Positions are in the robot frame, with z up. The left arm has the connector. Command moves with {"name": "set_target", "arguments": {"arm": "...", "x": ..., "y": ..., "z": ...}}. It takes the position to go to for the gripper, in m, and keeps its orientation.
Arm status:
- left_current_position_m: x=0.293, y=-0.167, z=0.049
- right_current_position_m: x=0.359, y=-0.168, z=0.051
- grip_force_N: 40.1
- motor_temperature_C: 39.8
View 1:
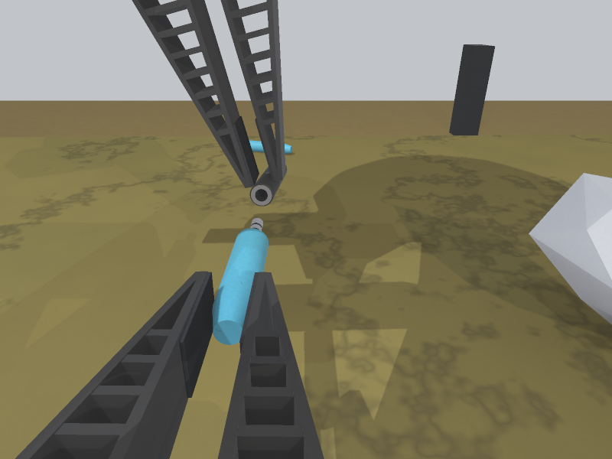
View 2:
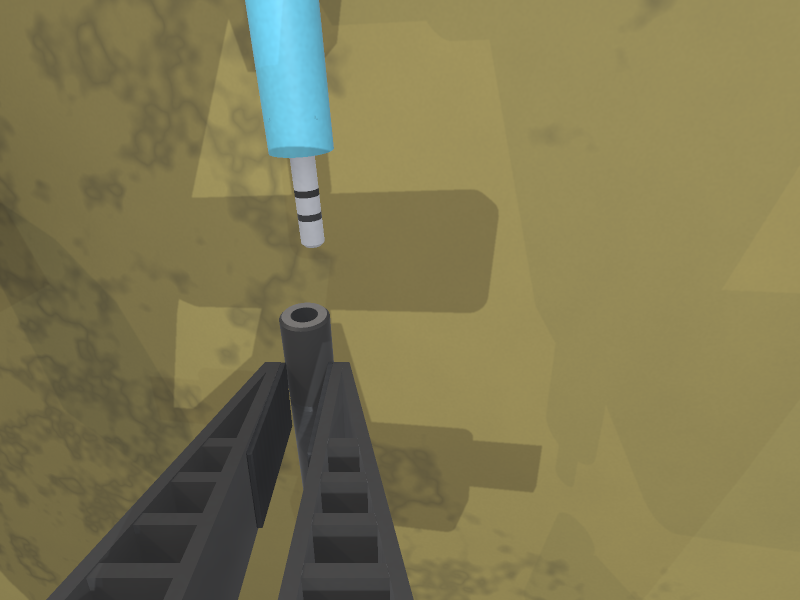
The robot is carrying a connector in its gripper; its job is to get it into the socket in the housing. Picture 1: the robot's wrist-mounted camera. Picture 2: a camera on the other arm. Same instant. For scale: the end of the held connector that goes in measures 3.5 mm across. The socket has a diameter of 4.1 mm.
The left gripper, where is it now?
x=0.293, y=-0.167, z=0.049
